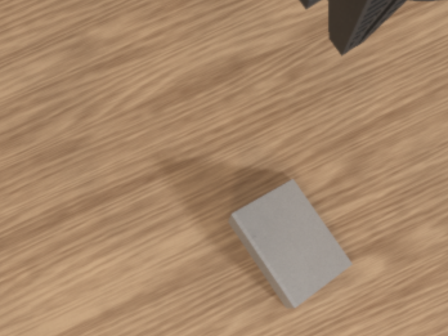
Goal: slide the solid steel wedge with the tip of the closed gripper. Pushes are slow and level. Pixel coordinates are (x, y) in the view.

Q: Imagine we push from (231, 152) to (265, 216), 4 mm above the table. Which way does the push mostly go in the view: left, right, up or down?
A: down

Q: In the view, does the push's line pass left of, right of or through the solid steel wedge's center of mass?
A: Through it

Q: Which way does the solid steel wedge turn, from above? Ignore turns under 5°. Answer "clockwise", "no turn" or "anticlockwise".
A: no turn
